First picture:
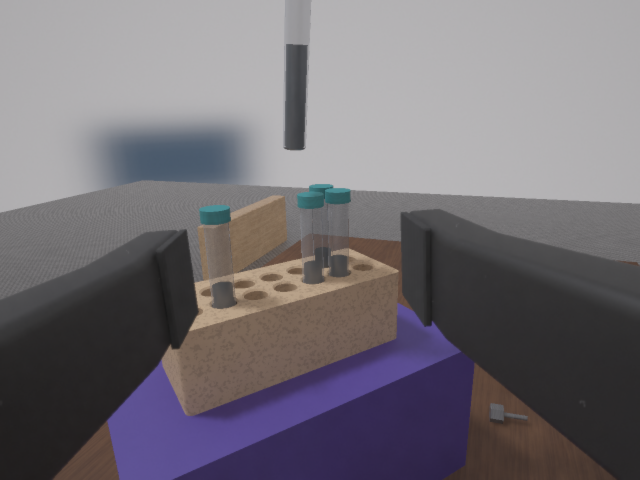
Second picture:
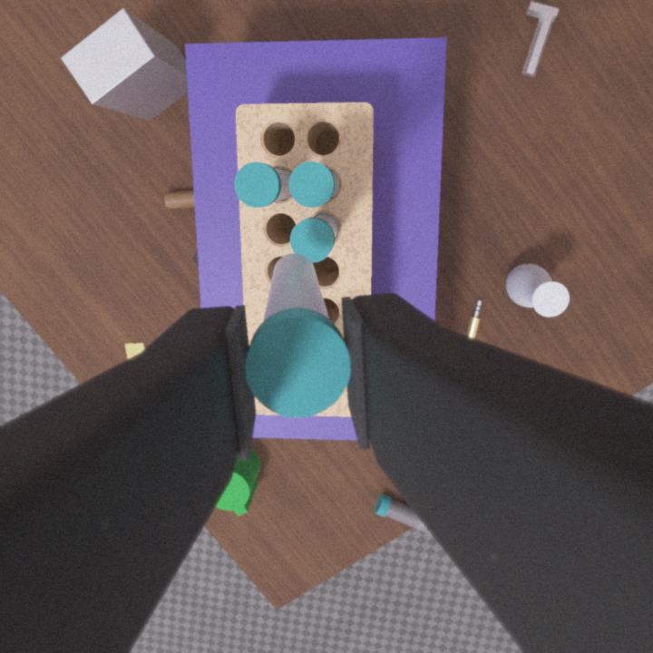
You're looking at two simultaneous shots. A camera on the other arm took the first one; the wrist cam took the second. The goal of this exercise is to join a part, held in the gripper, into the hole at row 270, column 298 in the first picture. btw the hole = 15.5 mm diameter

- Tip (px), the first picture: (294, 148)
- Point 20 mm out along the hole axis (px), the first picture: (297, 244)
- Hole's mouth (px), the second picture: (280, 229)
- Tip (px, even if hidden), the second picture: (294, 273)
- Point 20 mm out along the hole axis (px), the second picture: (274, 232)
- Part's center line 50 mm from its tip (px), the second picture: (295, 301)
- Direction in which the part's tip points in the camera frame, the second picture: [-0.06, -0.24, 0.97]
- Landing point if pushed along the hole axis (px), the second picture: (317, 246)
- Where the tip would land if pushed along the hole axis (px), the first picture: (300, 280)
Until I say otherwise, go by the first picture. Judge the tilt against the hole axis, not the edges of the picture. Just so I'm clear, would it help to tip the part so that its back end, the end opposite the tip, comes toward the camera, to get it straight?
No
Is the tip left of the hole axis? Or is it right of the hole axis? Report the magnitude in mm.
Right, 0.9 mm
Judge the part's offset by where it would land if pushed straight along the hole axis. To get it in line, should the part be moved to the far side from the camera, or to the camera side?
To the far side from the camera, 20.0 mm.
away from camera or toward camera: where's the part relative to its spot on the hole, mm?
toward camera, 20.0 mm
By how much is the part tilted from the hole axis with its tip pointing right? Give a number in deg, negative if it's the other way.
-4
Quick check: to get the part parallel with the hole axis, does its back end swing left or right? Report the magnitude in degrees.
Left, 4°
